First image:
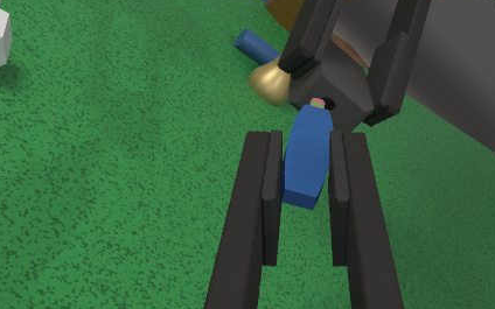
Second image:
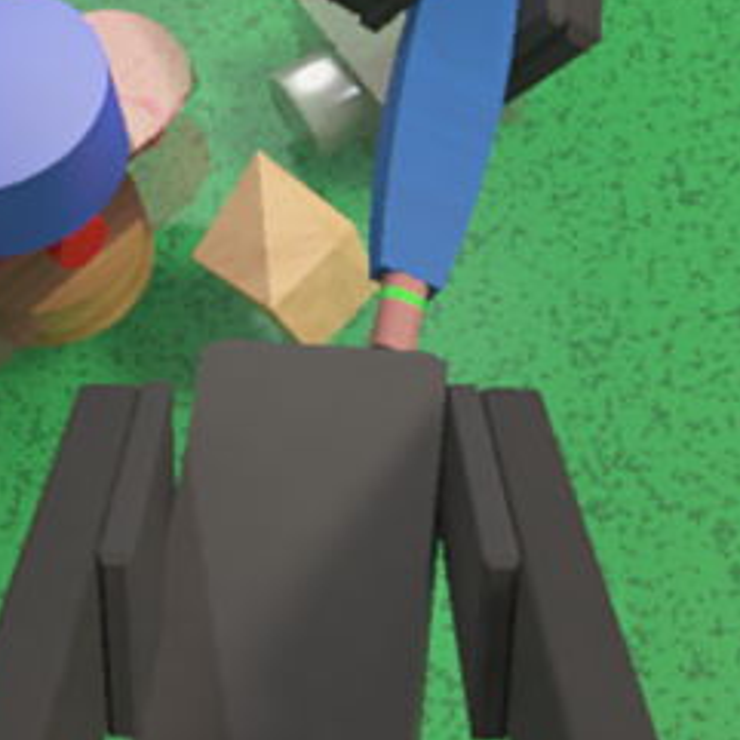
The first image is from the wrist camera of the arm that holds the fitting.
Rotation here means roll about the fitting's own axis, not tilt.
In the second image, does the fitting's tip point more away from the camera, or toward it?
toward

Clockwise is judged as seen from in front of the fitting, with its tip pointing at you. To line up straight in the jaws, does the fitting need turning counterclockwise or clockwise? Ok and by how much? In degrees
14 degrees clockwise
